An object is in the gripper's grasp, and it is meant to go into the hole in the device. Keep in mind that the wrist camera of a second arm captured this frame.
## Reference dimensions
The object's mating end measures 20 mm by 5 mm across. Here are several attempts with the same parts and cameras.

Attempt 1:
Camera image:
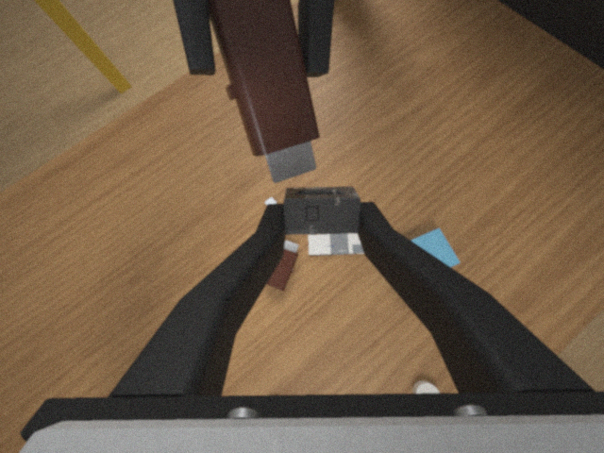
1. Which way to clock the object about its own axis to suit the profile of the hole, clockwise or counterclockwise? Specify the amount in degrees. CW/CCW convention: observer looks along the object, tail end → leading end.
22 degrees clockwise
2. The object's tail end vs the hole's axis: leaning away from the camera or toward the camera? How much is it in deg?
1 degree away
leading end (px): (294,175)
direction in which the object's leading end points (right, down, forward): [0.24, 0.89, 0.38]

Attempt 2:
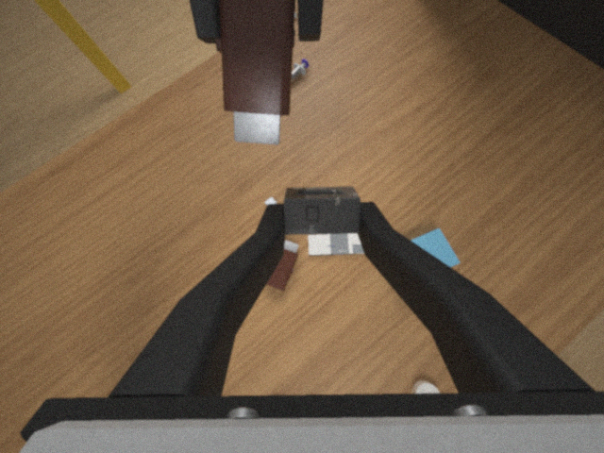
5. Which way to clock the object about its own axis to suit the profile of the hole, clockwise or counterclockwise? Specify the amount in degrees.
0 degrees
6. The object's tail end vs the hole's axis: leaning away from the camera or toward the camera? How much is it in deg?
1 degree toward
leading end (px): (257,142)
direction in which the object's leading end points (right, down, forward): [-0.07, 0.91, 0.42]

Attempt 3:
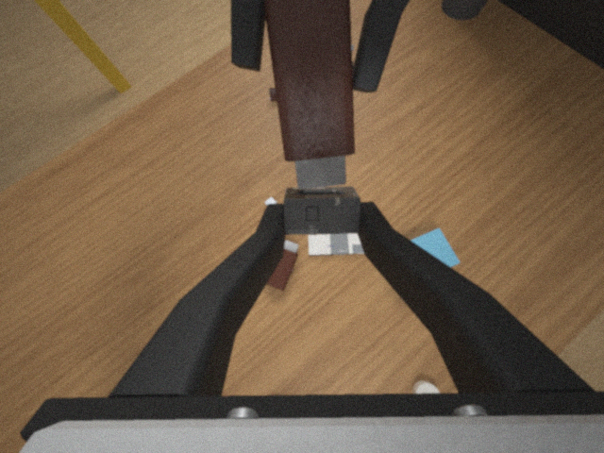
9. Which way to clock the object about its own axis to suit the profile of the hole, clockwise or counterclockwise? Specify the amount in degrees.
0 degrees
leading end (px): (321,185)
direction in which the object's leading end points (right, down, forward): [0.11, 0.91, 0.40]

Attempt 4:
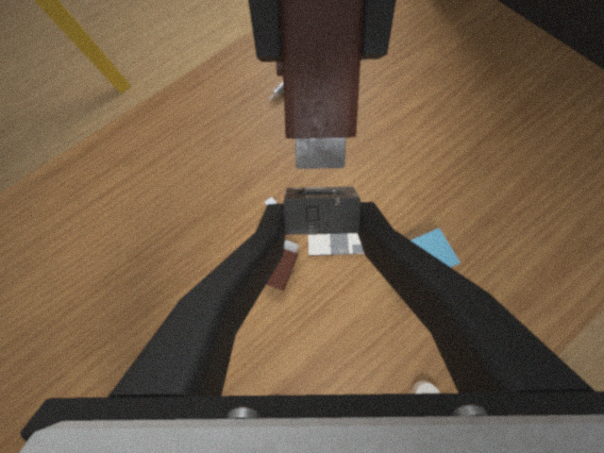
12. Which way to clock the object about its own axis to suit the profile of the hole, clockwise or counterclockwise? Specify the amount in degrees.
0 degrees
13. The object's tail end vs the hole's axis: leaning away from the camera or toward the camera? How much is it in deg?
0 degrees
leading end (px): (320,167)
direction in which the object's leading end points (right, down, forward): [0.02, 0.91, 0.41]

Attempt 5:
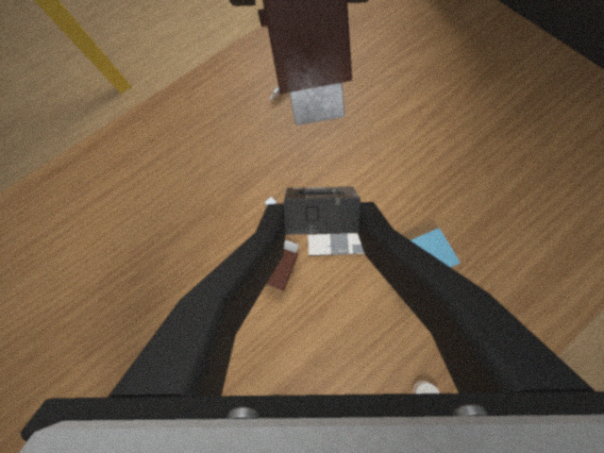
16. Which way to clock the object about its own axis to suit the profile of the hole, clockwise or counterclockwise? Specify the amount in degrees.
0 degrees
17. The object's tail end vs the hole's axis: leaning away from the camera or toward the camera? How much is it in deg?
7 degrees toward
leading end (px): (319,120)
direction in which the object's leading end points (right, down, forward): [0.16, 0.85, 0.50]

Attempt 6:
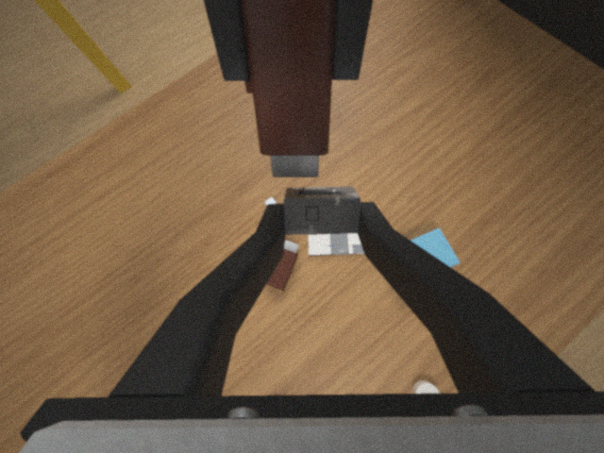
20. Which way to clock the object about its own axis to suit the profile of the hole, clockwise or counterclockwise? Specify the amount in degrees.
3 degrees counterclockwise
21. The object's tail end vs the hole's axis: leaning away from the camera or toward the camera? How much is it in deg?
17 degrees toward
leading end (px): (295,174)
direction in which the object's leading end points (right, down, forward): [0.02, 0.75, 0.66]

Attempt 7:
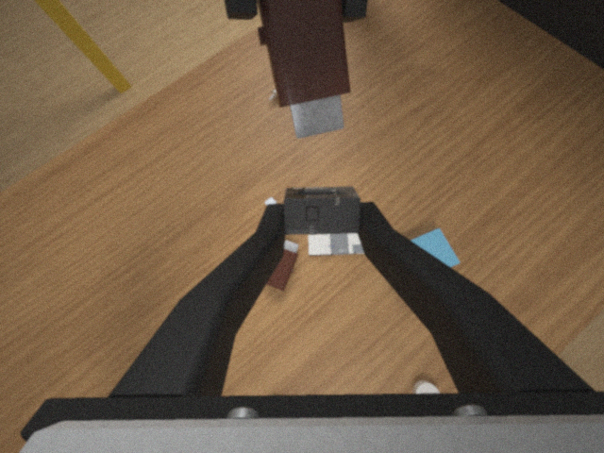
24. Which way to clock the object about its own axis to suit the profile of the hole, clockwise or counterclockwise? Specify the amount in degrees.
10 degrees clockwise
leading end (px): (319,133)
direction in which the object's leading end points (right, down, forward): [0.19, 0.90, 0.40]

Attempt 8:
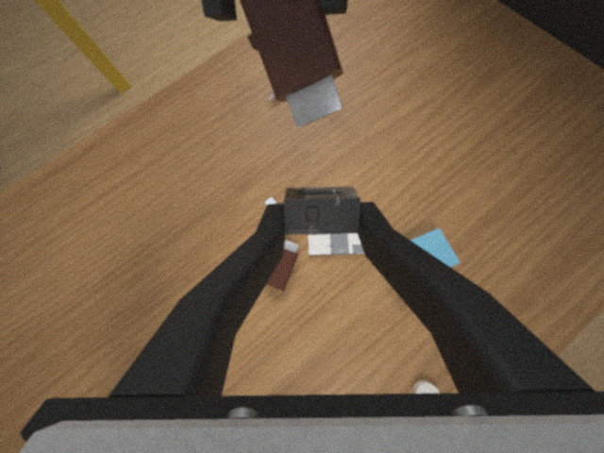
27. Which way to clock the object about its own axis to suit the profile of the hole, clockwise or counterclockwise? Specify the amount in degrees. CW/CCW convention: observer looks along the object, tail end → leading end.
15 degrees counterclockwise
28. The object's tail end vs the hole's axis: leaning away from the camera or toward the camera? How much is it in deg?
9 degrees away
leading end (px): (320,118)
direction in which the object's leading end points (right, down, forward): [0.35, 0.91, 0.23]
